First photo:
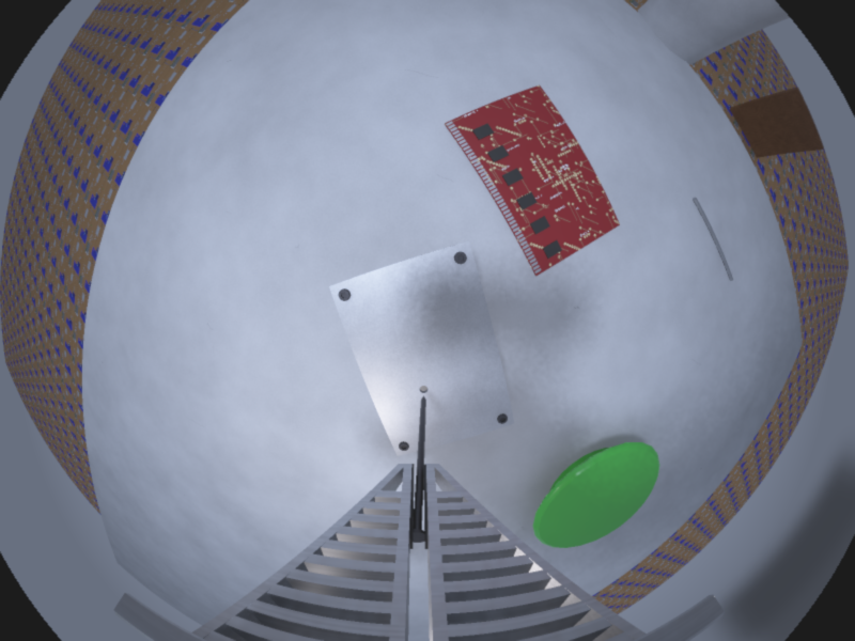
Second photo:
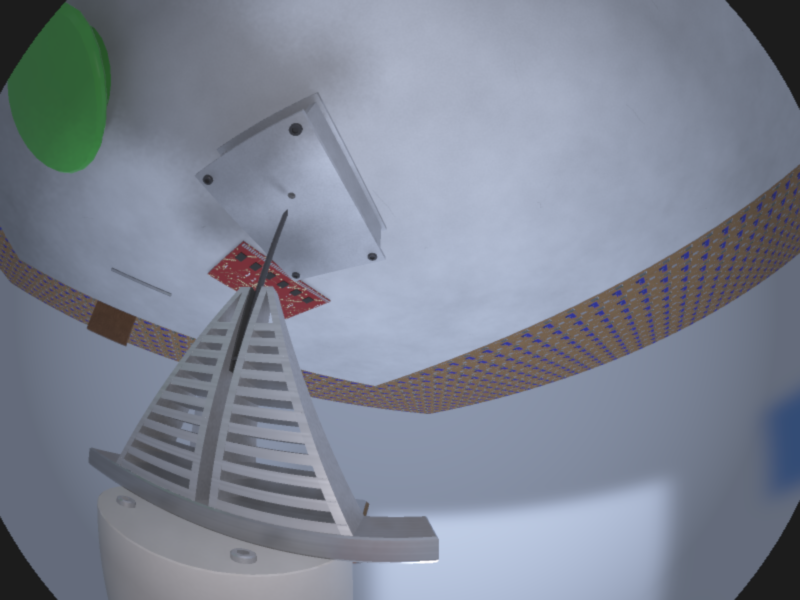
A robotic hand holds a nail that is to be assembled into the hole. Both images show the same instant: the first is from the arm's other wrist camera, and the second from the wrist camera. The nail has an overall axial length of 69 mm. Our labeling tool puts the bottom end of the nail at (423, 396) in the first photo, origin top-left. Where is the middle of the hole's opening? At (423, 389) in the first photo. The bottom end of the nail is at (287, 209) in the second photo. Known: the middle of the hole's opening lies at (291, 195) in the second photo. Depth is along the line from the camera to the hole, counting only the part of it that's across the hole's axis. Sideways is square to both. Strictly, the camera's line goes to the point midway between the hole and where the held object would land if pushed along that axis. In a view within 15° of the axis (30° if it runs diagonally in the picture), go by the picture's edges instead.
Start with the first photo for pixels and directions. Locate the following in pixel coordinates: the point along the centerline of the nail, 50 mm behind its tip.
(419, 483)
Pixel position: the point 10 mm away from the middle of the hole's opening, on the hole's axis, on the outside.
(423, 399)
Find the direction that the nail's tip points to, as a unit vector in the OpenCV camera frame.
[0.03, -0.29, 0.96]
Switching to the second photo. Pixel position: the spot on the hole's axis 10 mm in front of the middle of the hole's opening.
(285, 210)
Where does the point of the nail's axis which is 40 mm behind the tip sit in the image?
(261, 282)
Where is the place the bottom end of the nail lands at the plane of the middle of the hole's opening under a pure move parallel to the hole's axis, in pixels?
(292, 197)
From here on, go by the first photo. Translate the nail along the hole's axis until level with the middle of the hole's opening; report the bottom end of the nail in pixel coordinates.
(423, 387)
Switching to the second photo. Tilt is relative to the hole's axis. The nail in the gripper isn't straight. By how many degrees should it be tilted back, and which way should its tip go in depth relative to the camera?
4°, tip toward the camera
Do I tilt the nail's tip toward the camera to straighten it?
Yes.
